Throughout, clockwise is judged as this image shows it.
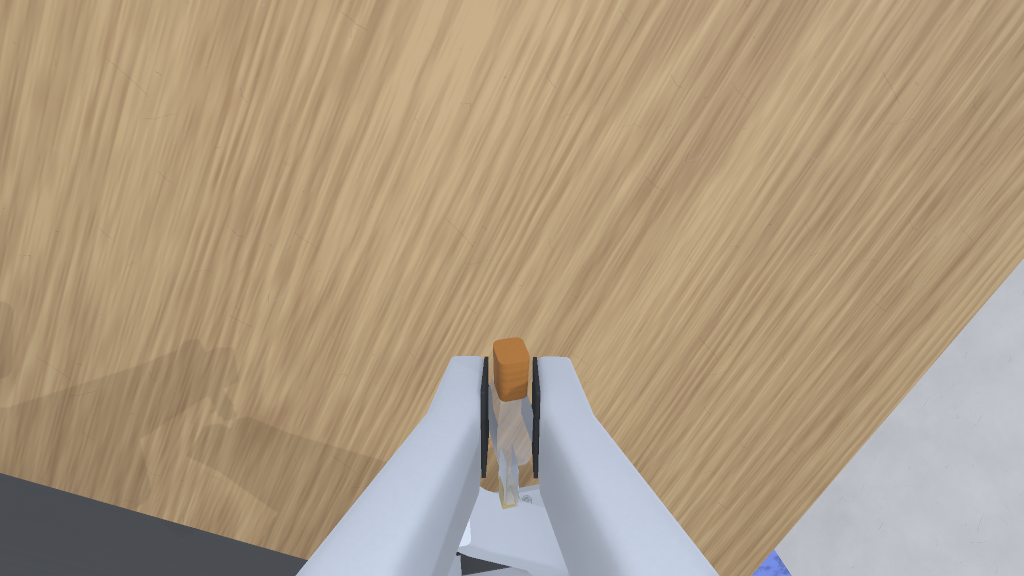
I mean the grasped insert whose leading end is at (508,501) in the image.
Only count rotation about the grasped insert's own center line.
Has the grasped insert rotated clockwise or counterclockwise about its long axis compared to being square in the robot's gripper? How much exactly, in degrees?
Counterclockwise, 15°
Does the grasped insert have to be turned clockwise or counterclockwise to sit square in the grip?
Clockwise
